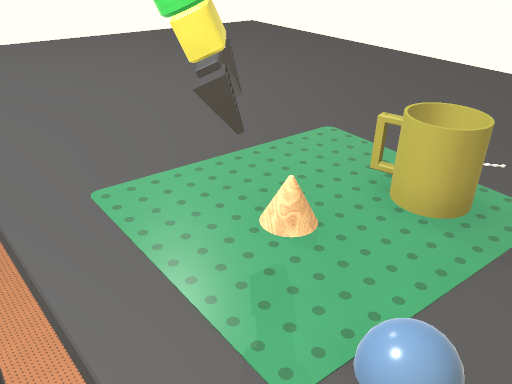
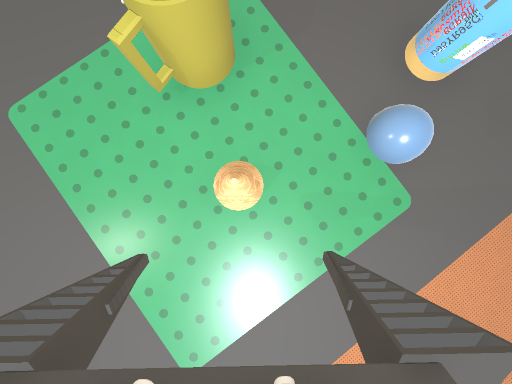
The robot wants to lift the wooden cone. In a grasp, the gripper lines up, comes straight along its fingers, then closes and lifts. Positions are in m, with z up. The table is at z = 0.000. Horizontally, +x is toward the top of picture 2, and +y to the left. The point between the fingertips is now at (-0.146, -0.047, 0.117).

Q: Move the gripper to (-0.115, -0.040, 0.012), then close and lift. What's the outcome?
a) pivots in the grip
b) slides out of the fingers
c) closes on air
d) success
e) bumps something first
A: b
